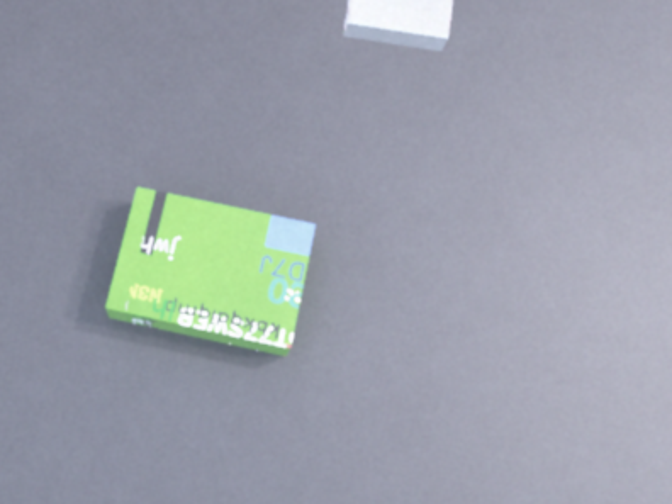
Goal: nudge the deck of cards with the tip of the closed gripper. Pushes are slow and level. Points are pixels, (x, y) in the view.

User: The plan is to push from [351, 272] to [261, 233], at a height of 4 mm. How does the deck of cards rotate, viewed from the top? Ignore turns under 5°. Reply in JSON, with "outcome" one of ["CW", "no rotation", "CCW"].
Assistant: {"outcome": "CCW"}
